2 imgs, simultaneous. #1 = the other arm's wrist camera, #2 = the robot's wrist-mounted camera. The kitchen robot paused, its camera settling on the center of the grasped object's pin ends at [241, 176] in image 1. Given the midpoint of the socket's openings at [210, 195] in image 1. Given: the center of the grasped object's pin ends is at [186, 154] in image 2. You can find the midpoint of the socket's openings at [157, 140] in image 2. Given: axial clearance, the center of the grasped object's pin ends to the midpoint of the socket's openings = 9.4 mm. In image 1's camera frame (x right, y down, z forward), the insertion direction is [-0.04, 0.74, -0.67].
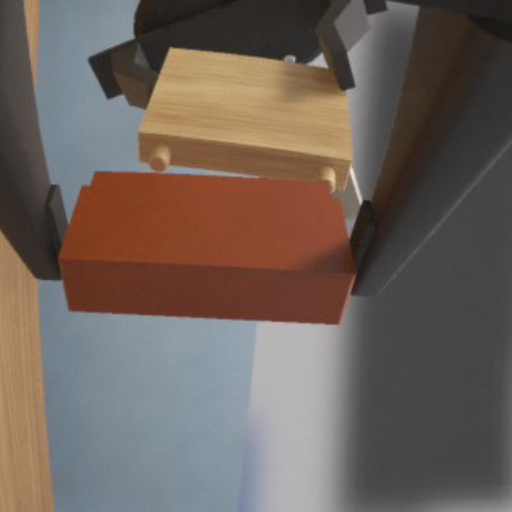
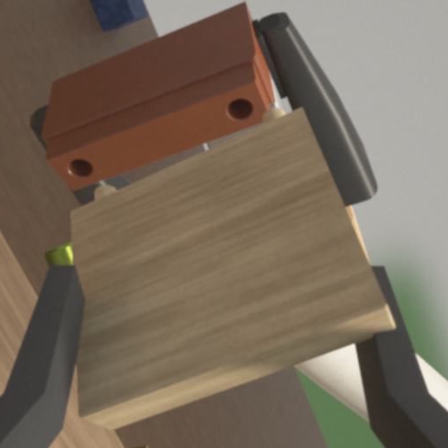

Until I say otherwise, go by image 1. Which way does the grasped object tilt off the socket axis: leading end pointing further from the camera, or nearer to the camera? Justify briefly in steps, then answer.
Leading end at [241, 176]
50 mm back along its center line: [254, 81]
If it were straight, that would be at [239, 93]
The difference has a component of 13.0 px nearer to the camera
At about 2.64 px/mm, that's 13.0 / 2.64 = 4.9 mm
Its tail end leans asin(4.9 / 50) = 6° that way, so its leading end points further from the camera
So: further
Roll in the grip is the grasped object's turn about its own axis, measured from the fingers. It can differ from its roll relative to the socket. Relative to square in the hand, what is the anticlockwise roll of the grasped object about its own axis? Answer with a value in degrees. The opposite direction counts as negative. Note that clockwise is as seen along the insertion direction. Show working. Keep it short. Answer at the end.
Across its leading end, its midline runs from [148, 165] to [334, 190]
Square in the fingers, that would run from [156, 193] to [334, 160]
So it's rolled about 23° anticlockwise
So: 23
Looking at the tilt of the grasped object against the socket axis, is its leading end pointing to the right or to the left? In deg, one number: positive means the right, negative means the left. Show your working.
Leading end at [241, 176]
50 mm back along its center line: [254, 81]
If it were straight, that would be at [239, 93]
The difference has a component of 14.2 px to the right
At about 3.01 px/mm, that's 14.2 / 3.01 = 4.7 mm
Its tail end leans asin(4.7 / 50) = 5° that way, so its leading end points to the left
So: -5
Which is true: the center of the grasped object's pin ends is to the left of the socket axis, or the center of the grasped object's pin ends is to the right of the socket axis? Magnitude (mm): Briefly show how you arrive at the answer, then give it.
Leading end at [241, 176], socket at [210, 195]
Gap along the axis ≈ 9.4 mm
Pushed straight in, it lands at [241, 197]
Its miss has a component of 31.2 px to the right
Scale that way ≈ 3.94 px/mm
Offset = 31.2 / 3.94 = 7.9 mm
So: right, 7.9 mm
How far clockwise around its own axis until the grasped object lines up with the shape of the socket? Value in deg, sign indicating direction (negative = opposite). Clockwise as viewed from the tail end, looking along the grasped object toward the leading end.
2
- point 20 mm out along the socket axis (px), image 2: [156, 195]
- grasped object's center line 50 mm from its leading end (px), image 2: [227, 339]
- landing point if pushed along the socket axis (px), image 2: [185, 129]
